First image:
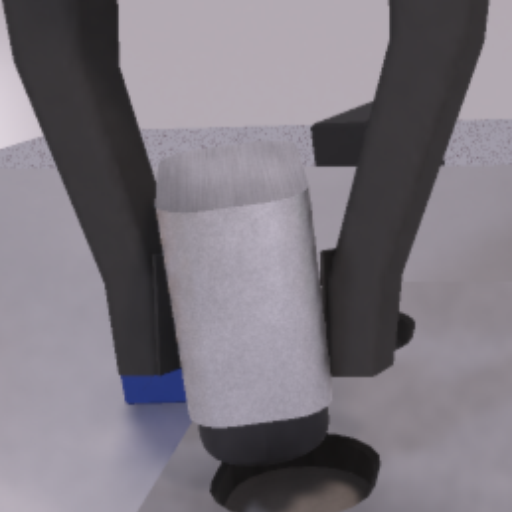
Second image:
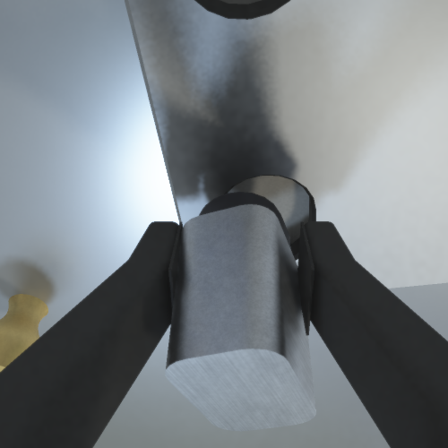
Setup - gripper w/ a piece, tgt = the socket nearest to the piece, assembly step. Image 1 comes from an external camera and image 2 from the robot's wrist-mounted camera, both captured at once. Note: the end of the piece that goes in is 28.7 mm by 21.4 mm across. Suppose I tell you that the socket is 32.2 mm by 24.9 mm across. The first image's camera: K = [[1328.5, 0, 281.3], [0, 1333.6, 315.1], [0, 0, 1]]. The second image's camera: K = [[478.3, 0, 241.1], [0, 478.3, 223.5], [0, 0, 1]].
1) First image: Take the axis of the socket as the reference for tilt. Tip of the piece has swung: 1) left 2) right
2
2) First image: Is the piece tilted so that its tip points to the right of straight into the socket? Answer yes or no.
yes
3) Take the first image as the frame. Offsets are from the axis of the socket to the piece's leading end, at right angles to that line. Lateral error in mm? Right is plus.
-4.8 mm
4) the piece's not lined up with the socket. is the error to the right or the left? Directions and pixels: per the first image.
to the left
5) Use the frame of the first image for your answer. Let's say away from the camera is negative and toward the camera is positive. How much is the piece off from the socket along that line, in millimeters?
-5.8 mm
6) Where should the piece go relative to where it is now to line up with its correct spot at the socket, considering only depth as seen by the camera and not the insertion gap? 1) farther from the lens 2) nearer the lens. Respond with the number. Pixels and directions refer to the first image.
2
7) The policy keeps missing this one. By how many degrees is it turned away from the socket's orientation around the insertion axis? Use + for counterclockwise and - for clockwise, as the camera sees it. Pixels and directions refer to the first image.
14°
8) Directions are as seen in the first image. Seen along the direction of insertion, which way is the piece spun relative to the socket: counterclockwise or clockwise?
It's spun counterclockwise.
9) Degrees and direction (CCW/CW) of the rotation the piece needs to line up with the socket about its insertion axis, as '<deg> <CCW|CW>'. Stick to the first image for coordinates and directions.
14 CW
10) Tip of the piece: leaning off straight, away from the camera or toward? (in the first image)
Away
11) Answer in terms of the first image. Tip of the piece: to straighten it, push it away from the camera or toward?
Toward
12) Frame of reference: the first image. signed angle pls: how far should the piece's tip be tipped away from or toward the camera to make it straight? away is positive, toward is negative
-4°
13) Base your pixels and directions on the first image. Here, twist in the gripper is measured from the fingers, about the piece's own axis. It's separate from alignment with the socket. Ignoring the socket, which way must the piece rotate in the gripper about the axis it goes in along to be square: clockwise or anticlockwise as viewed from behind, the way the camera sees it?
clockwise
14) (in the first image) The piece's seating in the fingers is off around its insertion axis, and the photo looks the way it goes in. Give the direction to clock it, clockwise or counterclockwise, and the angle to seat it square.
clockwise, 19°
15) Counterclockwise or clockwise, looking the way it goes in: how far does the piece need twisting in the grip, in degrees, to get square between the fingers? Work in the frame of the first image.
clockwise, 19 degrees
